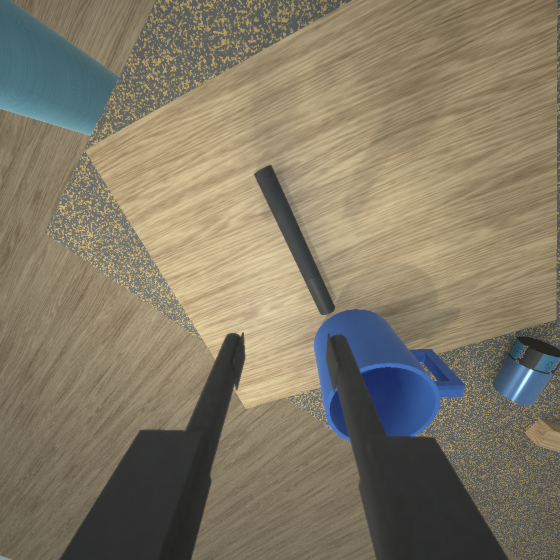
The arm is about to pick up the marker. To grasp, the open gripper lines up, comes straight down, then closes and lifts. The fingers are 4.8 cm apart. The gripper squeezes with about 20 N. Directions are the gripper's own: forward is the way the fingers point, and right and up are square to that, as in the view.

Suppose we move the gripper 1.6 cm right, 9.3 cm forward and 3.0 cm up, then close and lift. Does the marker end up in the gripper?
Yes

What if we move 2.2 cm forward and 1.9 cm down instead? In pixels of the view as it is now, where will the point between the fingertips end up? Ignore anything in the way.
(285, 348)

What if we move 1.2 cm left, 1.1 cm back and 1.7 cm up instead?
(263, 330)

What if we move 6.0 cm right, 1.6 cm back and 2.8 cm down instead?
(392, 408)

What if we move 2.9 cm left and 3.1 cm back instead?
(223, 387)
